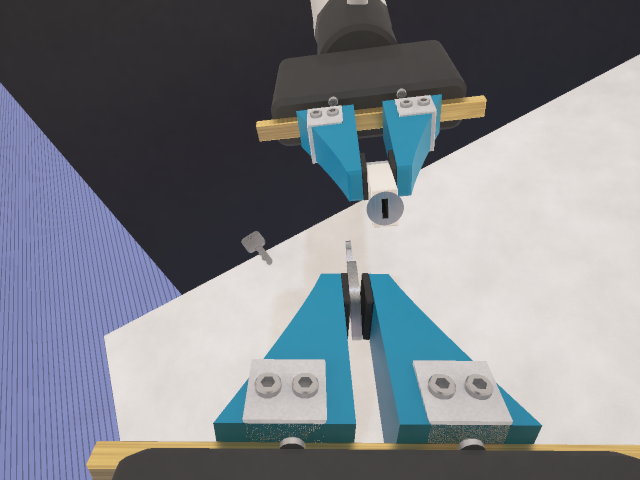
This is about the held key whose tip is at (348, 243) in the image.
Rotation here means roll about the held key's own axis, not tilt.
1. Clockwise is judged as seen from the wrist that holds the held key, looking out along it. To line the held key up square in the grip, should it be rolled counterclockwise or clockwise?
Clockwise
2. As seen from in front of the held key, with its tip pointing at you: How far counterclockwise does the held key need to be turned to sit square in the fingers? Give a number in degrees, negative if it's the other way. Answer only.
+5.7
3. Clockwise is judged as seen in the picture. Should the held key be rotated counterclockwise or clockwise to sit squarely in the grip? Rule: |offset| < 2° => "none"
Clockwise
